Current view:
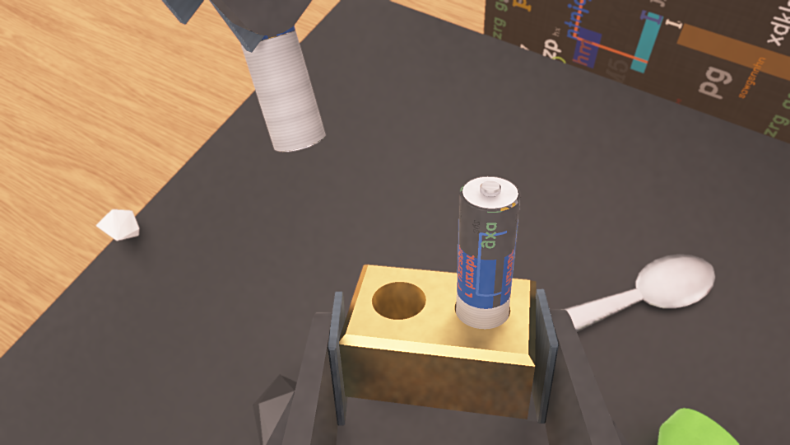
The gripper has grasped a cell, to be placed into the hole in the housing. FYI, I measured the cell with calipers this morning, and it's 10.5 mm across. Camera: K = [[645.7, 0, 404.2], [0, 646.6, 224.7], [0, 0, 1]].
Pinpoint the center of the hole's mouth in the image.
[398, 300]
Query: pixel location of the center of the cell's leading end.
[300, 143]
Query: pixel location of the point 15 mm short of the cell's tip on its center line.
[277, 68]
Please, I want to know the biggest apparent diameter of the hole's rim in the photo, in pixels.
54 px
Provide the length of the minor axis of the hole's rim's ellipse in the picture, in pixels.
38 px
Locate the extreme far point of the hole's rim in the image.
[395, 281]
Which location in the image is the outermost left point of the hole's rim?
[371, 303]
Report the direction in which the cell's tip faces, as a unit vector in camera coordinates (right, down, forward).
[0.23, 0.90, 0.37]
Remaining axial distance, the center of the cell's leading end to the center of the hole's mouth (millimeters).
27.1 mm
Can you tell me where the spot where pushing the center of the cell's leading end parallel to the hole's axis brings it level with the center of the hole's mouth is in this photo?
[315, 248]
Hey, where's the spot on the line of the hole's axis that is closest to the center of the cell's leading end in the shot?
[394, 189]
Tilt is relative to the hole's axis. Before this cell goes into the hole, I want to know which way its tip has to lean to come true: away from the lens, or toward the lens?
Away from the lens
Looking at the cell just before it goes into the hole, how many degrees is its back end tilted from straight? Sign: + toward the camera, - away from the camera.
-16°
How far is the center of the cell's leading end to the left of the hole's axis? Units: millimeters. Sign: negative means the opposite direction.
16.6
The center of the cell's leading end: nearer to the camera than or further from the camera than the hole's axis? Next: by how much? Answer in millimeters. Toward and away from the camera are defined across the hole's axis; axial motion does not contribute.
further, 19.2 mm
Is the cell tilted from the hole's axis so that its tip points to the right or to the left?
right
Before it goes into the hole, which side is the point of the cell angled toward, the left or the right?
It's angled toward the right.
